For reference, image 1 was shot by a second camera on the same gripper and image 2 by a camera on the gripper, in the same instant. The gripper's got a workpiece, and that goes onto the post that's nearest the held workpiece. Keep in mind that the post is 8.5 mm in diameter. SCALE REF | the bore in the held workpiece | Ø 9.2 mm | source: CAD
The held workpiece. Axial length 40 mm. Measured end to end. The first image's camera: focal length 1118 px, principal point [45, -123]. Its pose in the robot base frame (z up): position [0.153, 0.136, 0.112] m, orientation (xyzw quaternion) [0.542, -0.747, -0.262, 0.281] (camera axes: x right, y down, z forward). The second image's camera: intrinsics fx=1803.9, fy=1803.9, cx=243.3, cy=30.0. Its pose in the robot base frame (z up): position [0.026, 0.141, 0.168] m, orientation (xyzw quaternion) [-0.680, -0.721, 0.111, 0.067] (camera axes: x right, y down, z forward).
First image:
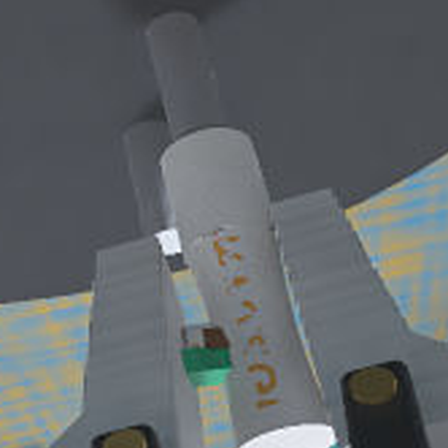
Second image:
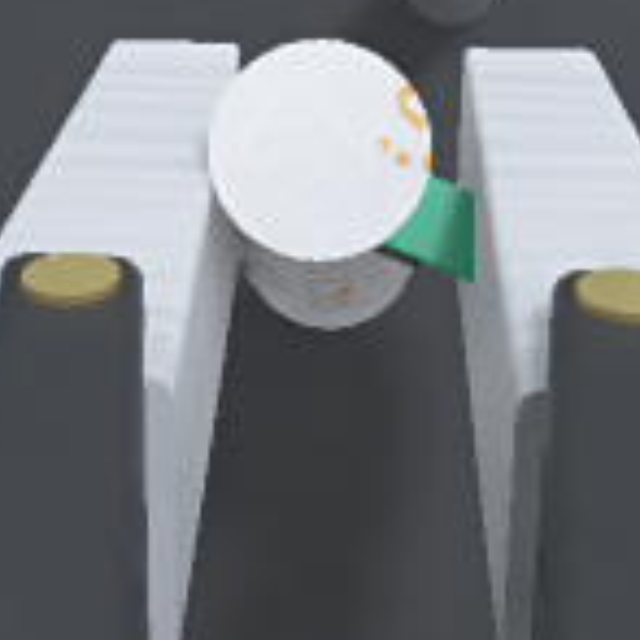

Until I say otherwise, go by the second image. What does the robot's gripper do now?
It's lined up and straight, so guide it straight on.
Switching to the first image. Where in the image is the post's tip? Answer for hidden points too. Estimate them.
[202, 141]
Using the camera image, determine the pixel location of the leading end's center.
[206, 153]
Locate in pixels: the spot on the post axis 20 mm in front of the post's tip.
[237, 270]
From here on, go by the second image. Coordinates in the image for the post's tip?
[329, 244]
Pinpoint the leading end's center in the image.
[328, 240]
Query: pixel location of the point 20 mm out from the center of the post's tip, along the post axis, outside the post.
[326, 204]
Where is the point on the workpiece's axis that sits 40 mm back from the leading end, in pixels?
[319, 149]
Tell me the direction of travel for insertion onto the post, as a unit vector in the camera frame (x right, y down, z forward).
[0.05, 0.25, 0.97]
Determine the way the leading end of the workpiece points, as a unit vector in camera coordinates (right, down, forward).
[0.06, 0.24, 0.97]
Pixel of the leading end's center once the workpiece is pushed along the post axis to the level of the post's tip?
[329, 244]
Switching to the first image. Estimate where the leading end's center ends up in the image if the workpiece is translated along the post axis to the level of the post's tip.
[202, 141]
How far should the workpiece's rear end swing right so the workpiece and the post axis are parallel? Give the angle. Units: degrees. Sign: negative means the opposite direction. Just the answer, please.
0
